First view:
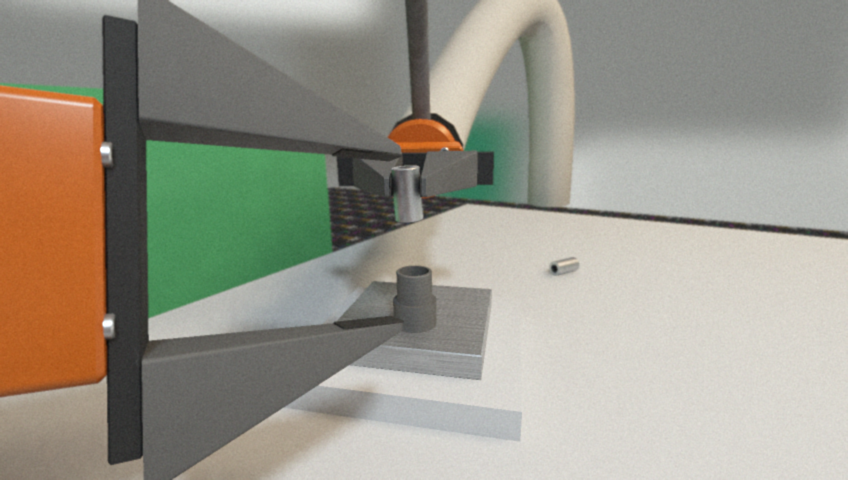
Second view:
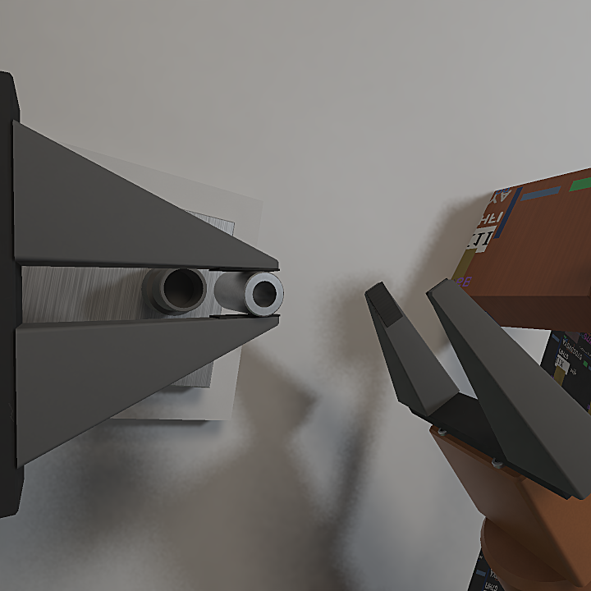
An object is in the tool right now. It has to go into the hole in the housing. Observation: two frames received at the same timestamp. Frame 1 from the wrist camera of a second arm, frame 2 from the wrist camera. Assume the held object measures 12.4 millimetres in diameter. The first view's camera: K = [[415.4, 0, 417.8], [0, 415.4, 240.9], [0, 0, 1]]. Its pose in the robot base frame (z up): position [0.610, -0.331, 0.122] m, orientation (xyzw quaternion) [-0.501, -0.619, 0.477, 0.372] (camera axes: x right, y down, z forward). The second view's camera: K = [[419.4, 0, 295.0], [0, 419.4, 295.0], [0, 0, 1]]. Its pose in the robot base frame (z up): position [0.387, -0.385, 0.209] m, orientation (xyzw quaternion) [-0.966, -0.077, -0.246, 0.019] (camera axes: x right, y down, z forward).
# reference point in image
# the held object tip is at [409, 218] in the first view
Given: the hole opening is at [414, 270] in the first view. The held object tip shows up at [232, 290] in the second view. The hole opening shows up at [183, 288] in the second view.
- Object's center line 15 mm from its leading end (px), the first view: [406, 185]
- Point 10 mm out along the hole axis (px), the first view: [413, 251]
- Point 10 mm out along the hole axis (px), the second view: [191, 287]
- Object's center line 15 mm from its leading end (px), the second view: [252, 292]
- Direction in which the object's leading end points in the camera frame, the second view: [-0.51, -0.05, 0.86]
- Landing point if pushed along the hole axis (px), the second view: [206, 291]
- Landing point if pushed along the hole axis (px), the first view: [410, 277]

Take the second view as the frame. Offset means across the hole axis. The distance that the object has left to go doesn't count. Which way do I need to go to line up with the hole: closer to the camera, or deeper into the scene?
Closer to the camera.

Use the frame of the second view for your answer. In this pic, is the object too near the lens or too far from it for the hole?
Too far

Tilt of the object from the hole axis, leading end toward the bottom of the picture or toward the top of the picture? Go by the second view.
Up

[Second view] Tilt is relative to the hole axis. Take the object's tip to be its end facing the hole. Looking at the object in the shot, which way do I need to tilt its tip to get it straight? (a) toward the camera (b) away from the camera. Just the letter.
b
